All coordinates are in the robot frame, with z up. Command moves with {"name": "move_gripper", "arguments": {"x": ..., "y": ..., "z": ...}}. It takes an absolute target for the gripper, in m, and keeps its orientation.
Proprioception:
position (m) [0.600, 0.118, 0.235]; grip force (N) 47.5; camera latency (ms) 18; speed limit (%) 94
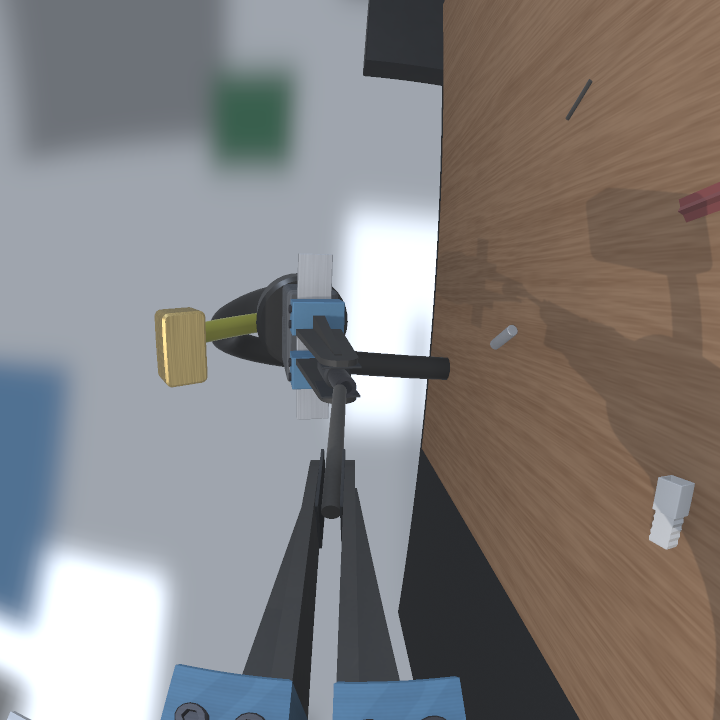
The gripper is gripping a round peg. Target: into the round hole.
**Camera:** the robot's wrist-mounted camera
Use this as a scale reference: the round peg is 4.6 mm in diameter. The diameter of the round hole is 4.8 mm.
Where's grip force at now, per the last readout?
47.5 N
